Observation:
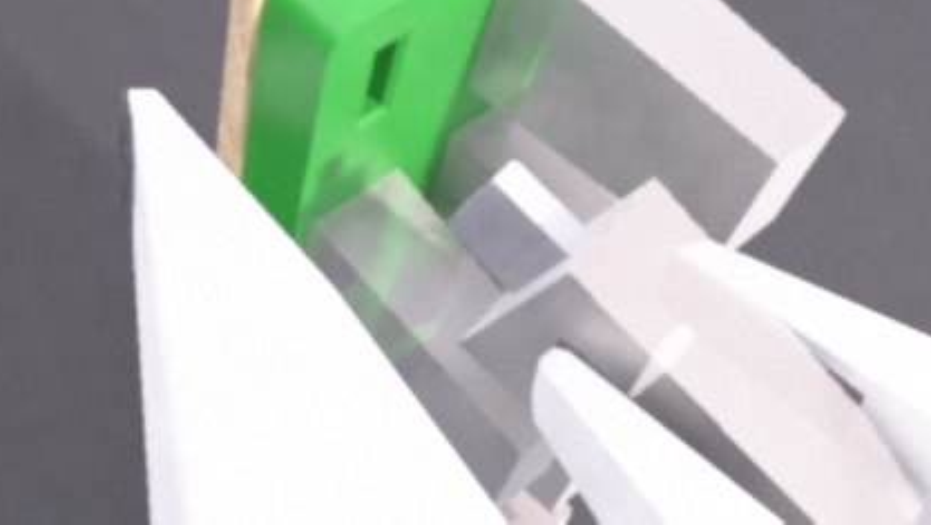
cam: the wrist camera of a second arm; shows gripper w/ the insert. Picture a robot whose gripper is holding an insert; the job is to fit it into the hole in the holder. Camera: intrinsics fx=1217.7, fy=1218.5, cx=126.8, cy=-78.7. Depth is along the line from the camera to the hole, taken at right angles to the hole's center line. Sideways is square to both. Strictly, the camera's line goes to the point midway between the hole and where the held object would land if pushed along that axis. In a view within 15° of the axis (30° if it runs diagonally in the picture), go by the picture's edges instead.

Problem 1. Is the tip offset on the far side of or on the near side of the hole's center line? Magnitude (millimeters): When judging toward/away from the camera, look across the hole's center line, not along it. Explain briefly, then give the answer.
Tip at (478, 192), hole at (382, 82)
Gap along the axis ≈ 19.7 mm
Pushed straight in, it lands at (368, 86)
Its miss has a component of 7.7 px to the near side
Scale that way ≈ 3.01 px/mm
Offset = 7.7 / 3.01 = 2.6 mm
So: Near side, 2.6 mm

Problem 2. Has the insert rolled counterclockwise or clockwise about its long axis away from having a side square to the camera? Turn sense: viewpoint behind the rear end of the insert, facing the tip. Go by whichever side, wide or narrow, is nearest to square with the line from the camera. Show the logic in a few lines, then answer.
Across its tip, its midline runs from (468, 202) to (487, 182)
Square to the camera, that would run from (466, 203) to (489, 181)
So it's rolled about 33° clockwise
So: Clockwise

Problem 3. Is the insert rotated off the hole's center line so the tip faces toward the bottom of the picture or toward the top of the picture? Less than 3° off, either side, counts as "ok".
ok

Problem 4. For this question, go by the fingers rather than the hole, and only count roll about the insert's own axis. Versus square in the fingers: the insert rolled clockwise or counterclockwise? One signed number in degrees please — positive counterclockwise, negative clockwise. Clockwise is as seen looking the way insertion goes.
-1

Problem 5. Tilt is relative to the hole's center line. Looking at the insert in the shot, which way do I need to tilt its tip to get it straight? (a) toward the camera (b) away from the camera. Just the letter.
b

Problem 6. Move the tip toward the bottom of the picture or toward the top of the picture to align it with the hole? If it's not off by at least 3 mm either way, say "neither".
neither
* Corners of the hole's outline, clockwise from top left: (379, 52), (404, 38), (386, 110), (362, 124)
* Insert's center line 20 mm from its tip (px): (605, 321)
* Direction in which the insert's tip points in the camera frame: [-0.66, -0.68, 0.32]
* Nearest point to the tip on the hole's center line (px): (491, 187)
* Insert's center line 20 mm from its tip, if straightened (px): (608, 318)
